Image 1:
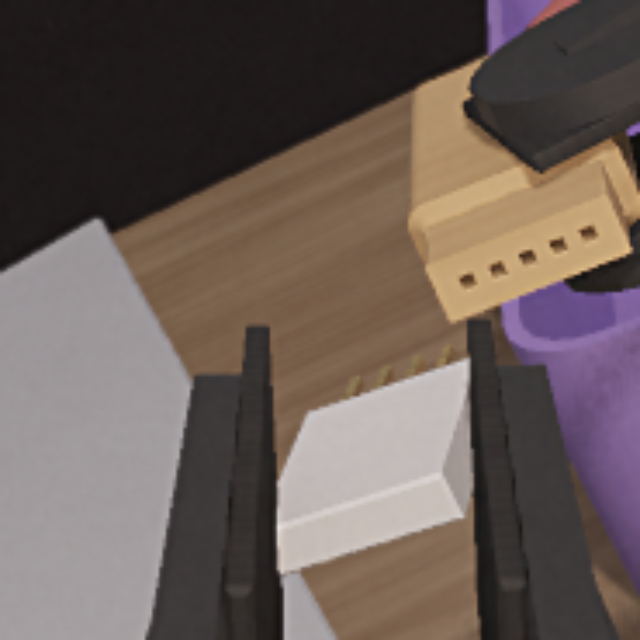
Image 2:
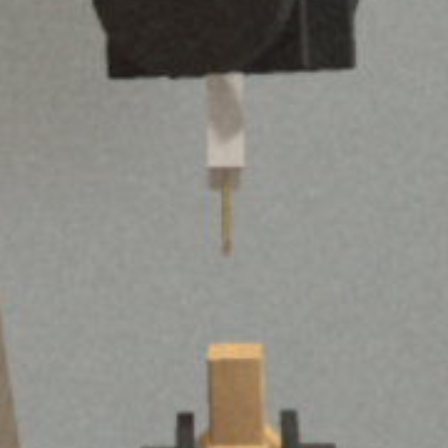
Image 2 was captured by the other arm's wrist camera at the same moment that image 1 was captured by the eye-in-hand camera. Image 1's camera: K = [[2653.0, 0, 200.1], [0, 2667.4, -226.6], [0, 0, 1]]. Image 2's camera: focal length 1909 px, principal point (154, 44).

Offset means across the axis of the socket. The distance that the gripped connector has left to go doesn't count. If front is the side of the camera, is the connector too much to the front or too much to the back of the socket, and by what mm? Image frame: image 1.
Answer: Too much to the back, 4.1 mm.
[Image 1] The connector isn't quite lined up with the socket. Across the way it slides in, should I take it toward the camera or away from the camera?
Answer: toward
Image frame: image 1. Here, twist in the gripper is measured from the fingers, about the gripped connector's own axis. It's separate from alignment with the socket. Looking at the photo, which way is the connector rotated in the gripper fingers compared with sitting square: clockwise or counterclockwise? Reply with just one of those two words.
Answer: counterclockwise
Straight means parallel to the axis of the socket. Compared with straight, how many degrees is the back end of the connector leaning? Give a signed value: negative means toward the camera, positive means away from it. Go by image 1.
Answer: +2°
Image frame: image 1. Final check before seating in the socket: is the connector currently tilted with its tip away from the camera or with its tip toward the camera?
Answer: It is tilted with its tip 2° toward the camera.
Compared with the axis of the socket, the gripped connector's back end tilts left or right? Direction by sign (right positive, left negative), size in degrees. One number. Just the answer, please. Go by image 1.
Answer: -9
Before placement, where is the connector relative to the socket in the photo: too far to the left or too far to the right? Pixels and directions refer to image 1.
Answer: It's too far to the left.
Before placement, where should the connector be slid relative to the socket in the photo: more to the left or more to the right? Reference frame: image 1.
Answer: It should be slid more to the right.
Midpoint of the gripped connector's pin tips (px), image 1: (418, 360)
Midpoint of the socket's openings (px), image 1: (528, 259)
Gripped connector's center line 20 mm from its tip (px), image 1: (370, 495)
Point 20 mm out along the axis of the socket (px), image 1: (536, 368)
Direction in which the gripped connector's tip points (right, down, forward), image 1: [0.24, -0.25, 0.94]
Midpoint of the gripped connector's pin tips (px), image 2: (226, 248)
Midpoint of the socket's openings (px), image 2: (235, 350)
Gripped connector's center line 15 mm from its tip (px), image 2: (224, 102)
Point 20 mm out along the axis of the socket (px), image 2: (228, 141)
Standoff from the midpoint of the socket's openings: 9.4 mm
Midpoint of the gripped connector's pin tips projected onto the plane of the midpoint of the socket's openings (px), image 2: (229, 342)
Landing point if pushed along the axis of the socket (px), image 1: (419, 309)
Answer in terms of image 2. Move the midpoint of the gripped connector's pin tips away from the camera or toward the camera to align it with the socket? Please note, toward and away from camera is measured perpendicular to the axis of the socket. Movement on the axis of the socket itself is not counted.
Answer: Toward
